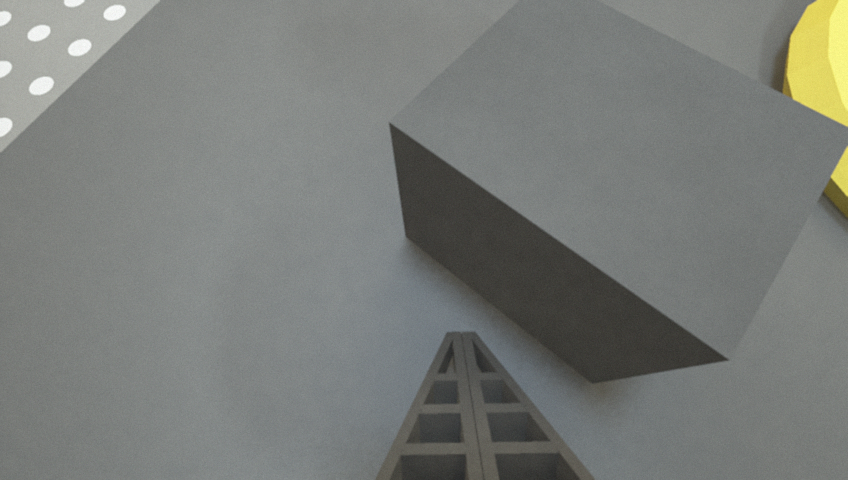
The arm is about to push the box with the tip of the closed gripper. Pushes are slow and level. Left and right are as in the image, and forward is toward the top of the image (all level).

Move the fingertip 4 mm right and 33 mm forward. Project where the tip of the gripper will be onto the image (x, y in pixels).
(469, 243)

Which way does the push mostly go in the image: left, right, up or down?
up

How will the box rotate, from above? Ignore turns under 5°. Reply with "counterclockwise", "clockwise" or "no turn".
clockwise

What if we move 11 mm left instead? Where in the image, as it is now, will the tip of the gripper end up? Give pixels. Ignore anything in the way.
(427, 339)

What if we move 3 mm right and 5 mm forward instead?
(468, 323)
